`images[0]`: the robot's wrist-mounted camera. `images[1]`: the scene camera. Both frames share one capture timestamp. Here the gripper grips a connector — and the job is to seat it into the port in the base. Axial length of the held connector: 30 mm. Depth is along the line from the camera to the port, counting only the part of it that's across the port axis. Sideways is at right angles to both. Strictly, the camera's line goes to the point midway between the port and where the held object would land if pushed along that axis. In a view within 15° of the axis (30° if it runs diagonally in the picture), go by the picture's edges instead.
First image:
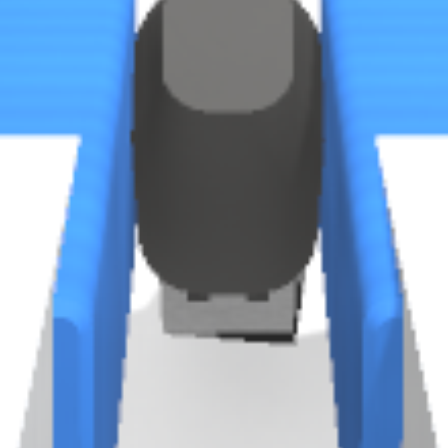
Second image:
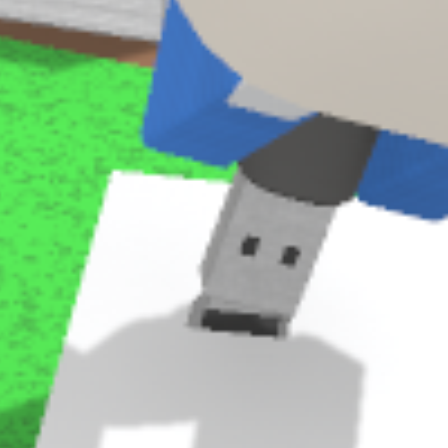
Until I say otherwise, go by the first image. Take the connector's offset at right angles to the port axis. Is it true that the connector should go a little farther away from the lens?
Yes
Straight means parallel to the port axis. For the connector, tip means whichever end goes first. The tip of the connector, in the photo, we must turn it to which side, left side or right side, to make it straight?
right
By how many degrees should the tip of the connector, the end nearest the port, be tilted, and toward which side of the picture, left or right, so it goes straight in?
12° to the right
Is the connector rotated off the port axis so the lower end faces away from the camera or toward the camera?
away
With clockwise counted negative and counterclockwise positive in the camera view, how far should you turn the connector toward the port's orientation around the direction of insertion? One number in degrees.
-11°
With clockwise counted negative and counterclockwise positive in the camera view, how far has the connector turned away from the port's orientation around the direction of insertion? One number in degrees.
+11°
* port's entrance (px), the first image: x=240, y=279
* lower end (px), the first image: x=227, y=276
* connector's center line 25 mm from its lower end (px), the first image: x=227, y=78
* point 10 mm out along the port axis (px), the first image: x=199, y=208
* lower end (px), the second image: x=244, y=286
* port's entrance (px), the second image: x=241, y=310
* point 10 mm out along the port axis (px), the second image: x=249, y=206
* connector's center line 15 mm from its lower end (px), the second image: x=302, y=134
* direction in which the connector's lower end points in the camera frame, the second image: [-0.32, 0.83, 0.46]
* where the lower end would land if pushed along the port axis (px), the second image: x=241, y=317
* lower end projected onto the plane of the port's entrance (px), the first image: x=239, y=296
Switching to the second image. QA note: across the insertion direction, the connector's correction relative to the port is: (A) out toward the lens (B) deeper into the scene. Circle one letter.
B
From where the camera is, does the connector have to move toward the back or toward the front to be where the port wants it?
back
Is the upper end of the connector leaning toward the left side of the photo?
No
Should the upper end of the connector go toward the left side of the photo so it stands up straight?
Yes
